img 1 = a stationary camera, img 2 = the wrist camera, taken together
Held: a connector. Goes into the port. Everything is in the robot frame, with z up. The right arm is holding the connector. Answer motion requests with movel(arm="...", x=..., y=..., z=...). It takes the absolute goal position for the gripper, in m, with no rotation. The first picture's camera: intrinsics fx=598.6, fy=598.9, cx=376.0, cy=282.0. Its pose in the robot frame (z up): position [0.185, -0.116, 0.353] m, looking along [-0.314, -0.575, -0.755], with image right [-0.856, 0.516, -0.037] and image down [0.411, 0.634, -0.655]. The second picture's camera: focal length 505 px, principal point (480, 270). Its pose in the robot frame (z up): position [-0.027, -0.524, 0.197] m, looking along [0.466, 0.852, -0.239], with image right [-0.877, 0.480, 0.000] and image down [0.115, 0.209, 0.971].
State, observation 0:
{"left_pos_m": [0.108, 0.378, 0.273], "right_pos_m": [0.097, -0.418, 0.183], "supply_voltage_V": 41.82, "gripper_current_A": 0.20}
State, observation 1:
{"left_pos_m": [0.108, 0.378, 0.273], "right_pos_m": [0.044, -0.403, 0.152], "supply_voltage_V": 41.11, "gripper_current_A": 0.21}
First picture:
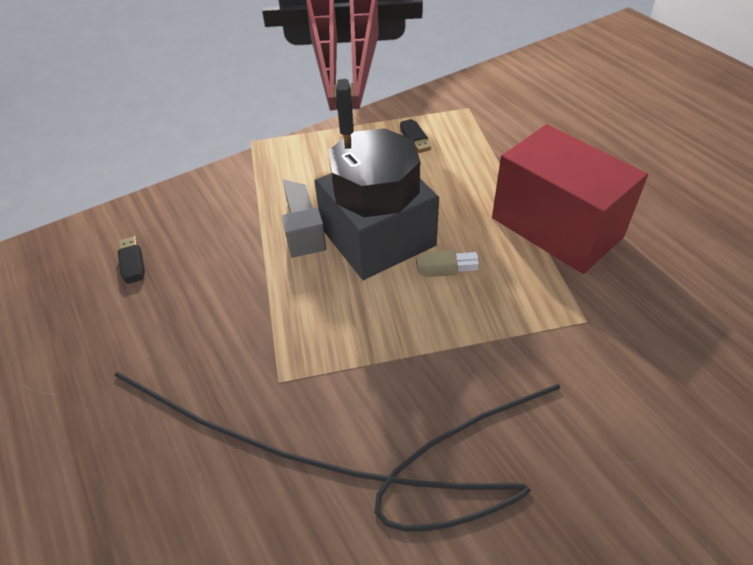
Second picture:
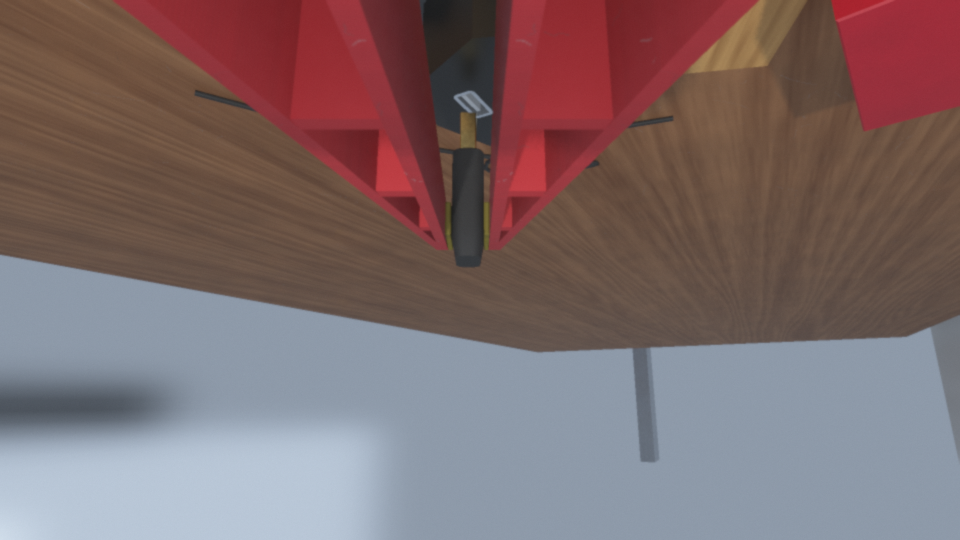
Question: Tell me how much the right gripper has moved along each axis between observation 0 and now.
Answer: [-0.053, 0.015, -0.031]
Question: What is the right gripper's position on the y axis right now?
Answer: -0.403 m
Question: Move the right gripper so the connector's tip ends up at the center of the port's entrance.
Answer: movel(arm="right", x=0.045, y=-0.398, z=0.143)
